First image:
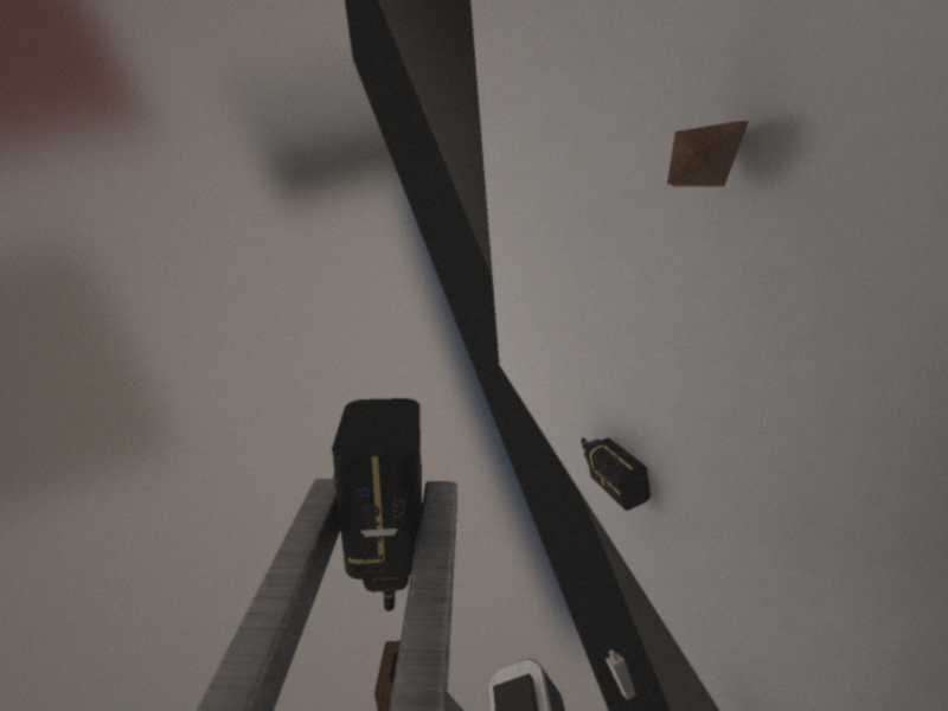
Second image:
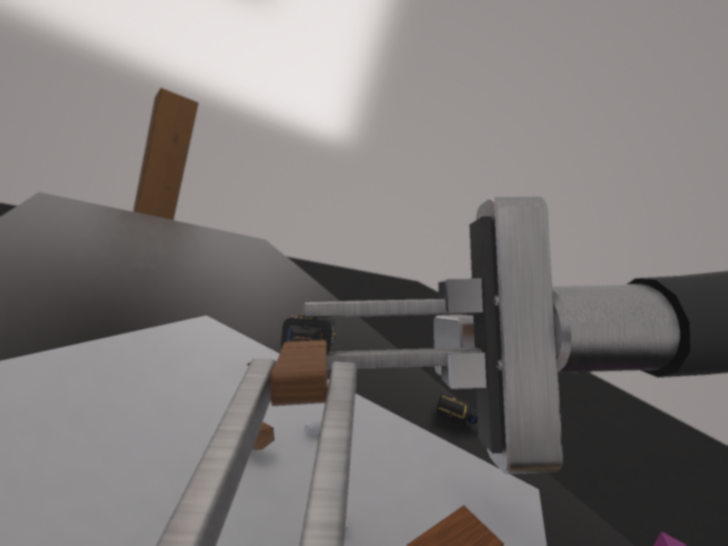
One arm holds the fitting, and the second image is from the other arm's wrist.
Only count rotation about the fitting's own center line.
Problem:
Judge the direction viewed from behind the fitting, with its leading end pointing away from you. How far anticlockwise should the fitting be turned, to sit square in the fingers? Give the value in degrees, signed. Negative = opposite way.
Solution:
-6
